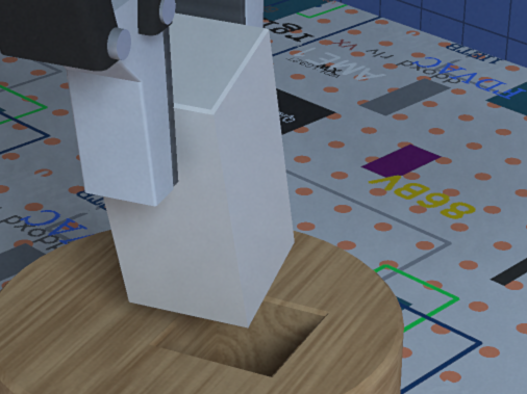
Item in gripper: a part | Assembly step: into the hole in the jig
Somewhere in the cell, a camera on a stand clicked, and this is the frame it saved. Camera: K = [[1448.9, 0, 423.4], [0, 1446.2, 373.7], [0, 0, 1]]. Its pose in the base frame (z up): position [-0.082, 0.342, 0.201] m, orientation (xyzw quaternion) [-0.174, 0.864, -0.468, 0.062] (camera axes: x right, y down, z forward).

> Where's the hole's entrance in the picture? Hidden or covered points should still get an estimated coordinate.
[241, 327]
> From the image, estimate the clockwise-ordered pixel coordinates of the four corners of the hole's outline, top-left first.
[154, 343], [215, 285], [324, 313], [270, 374]
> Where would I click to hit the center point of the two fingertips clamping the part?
[179, 142]
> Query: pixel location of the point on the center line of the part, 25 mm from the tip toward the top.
[196, 176]
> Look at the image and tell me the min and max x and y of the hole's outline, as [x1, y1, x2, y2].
[154, 285, 324, 374]
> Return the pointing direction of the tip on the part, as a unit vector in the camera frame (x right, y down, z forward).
[0.02, 0.67, 0.75]
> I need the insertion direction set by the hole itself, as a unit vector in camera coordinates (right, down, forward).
[-0.05, 0.83, 0.55]
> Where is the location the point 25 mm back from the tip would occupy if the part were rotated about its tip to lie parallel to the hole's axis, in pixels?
[210, 158]
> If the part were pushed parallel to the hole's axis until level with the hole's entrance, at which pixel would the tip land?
[215, 318]
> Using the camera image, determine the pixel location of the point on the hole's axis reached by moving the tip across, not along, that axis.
[240, 282]
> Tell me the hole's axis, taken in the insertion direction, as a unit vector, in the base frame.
[0.00, 0.00, -1.00]
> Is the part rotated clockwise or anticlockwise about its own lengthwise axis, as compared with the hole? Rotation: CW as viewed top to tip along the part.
Anticlockwise
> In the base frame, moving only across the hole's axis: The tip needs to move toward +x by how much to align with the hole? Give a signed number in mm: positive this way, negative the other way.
-6.4
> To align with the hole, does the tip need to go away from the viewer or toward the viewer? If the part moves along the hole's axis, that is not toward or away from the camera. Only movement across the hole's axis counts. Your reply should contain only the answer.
Toward
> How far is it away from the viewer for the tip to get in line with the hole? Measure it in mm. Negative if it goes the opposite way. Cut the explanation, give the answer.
-3.8
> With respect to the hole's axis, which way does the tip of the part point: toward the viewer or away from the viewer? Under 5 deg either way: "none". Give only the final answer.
Away
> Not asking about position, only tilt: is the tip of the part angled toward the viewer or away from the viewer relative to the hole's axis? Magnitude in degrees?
Away, 14 deg
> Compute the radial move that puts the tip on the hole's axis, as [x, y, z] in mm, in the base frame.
[-6.4, 0.8, 0.0]
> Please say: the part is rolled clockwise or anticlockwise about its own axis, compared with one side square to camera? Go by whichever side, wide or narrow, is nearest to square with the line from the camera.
Clockwise
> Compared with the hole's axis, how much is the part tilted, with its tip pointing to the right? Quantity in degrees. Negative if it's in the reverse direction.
6
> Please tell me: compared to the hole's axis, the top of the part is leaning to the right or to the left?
Left
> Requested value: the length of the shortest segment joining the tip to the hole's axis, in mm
6.4 mm
